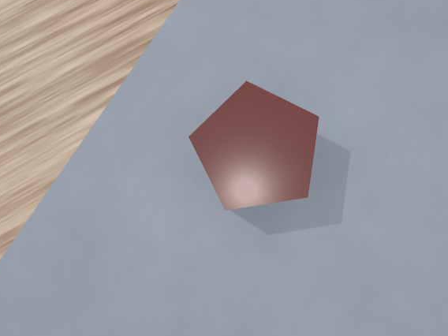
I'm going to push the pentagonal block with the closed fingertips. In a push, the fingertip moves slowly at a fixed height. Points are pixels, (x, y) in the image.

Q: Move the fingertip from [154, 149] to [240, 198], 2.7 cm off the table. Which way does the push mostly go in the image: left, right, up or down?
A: right

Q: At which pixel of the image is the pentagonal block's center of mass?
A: [256, 151]

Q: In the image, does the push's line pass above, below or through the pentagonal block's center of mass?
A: Below it

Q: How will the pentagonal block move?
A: It slides, and turns counterclockwise by about 25° (seen from above).
